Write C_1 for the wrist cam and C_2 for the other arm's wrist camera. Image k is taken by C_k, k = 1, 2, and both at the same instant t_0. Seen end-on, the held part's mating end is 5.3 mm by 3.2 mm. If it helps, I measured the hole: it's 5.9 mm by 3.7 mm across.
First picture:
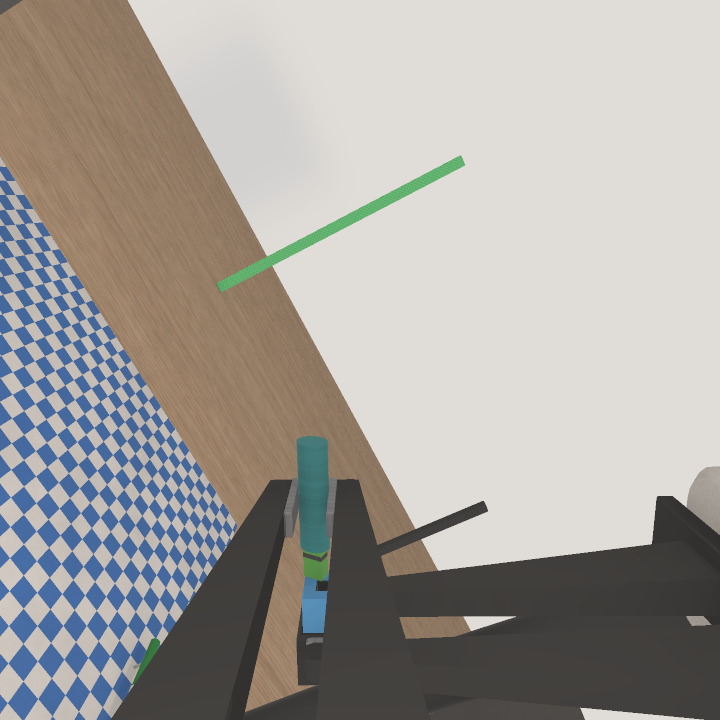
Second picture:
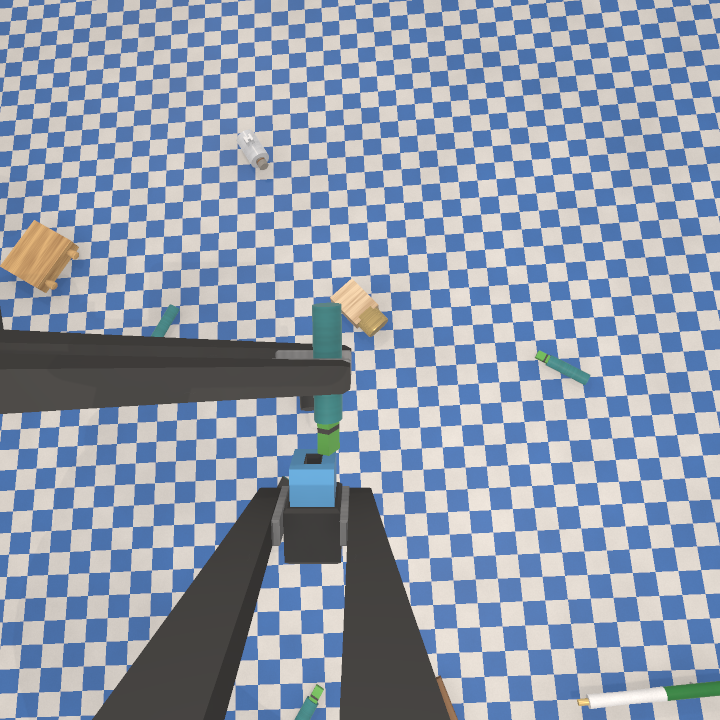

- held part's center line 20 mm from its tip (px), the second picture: [327, 373]
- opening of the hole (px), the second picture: [313, 458]
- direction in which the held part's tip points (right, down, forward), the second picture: [0.00, 0.97, 0.23]
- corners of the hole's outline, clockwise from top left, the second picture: [307, 454], [322, 454], [320, 463], [304, 463]
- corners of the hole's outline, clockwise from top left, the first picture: [317, 581], [340, 580], [340, 589], [316, 590]
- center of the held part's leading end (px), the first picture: [315, 575]
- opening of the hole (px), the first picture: [329, 585]
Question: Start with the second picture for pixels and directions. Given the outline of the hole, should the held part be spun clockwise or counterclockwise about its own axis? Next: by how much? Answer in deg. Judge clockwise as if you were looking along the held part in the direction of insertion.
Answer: 28° counterclockwise
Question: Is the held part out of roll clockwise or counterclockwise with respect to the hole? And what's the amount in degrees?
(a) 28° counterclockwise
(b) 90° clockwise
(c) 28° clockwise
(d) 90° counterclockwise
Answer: c
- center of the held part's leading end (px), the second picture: [328, 451]
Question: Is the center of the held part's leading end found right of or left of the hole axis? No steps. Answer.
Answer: right
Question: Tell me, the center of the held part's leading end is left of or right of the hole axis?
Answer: right
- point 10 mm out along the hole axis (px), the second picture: [312, 419]
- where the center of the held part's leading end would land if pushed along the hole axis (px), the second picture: [328, 453]
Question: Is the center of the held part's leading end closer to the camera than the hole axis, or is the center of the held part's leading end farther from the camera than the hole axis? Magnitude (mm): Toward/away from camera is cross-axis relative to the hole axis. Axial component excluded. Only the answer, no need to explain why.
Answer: 3.2 mm farther
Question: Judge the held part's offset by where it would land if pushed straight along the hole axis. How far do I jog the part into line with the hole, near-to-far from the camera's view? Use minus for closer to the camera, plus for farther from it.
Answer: -3.2 mm
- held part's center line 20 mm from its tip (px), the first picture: [313, 503]
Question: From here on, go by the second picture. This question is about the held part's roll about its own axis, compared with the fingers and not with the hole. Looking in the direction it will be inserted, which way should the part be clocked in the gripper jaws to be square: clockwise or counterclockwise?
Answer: Counterclockwise
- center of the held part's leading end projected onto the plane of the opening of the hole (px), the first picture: [316, 577]
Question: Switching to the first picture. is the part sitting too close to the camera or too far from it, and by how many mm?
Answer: too far from the camera, 3.8 mm
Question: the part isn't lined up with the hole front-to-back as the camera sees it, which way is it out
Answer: back, away from the camera
